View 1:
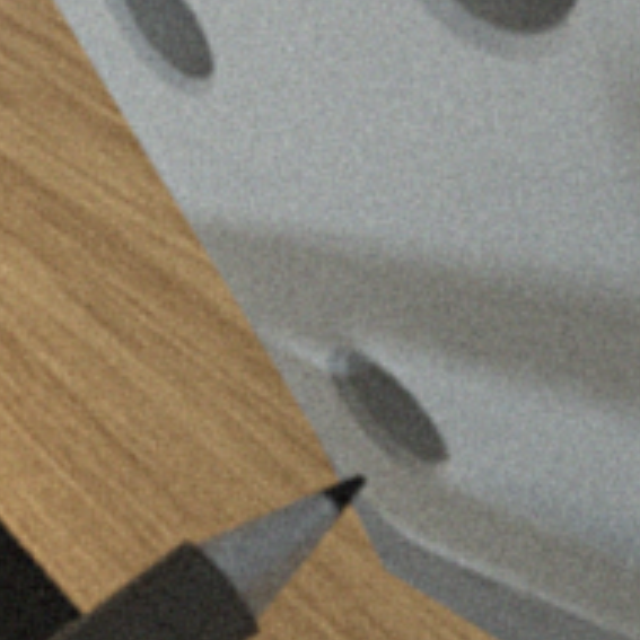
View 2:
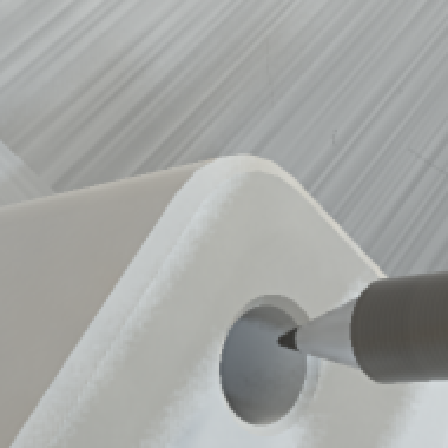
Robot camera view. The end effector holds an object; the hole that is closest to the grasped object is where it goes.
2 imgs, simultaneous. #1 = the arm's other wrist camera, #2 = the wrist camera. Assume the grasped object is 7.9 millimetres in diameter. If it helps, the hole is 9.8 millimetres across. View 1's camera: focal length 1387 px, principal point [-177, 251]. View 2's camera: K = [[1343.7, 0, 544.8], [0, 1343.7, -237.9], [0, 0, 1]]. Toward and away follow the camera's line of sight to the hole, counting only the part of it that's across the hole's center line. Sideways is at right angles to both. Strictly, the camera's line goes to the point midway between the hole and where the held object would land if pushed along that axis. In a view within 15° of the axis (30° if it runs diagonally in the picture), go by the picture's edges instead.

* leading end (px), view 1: [362, 478]
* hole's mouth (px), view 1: [387, 414]
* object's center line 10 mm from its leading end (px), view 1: [253, 560]
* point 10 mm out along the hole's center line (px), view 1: [278, 496]
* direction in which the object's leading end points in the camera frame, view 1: [0.82, -0.56, 0.13]
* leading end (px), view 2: [280, 340]
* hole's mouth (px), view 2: [270, 363]
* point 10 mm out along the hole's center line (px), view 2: [347, 357]
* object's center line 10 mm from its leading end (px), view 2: [360, 332]
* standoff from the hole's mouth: 0.40 cm
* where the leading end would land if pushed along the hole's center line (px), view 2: [251, 343]
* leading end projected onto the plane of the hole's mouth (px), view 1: [405, 445]
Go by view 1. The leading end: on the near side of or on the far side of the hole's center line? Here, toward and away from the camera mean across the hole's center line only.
far side
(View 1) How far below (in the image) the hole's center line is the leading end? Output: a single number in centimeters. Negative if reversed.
0.24
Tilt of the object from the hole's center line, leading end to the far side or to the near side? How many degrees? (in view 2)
0°
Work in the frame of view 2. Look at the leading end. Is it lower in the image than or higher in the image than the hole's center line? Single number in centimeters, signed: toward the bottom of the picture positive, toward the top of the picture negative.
-0.18
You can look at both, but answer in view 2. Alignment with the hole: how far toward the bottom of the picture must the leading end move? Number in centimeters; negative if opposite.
0.18
